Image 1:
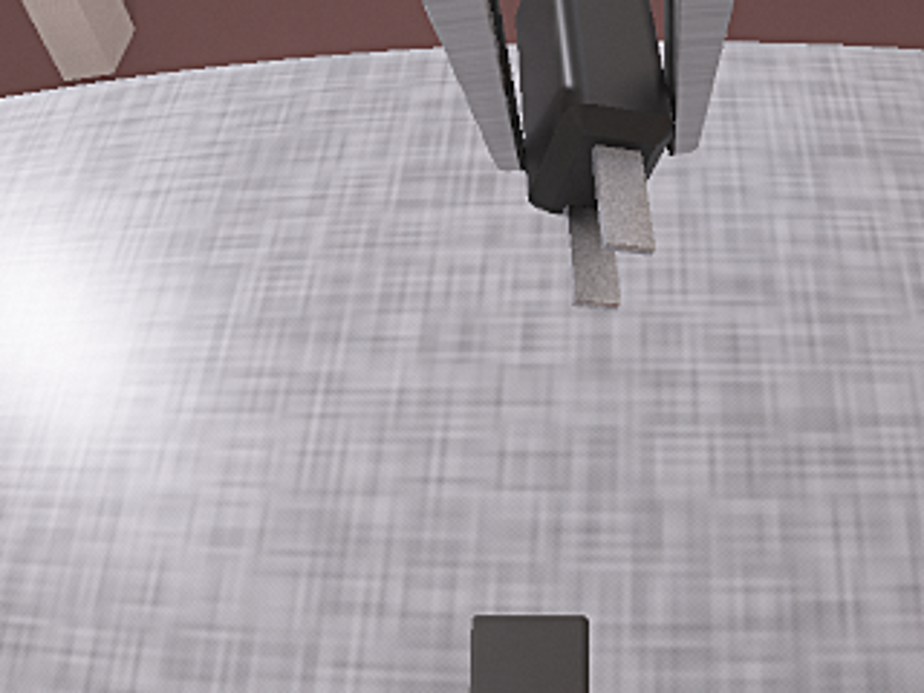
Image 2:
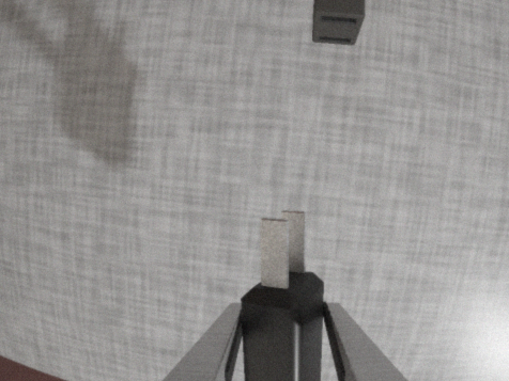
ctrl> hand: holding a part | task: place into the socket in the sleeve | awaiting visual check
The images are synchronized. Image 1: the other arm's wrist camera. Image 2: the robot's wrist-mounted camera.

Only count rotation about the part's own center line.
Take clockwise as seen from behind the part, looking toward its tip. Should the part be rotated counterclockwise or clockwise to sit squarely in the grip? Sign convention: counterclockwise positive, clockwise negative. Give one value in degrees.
-21
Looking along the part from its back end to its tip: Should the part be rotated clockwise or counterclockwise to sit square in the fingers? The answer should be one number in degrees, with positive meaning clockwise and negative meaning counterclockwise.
+21
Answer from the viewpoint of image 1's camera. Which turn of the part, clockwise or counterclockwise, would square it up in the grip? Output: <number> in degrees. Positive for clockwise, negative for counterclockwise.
-21
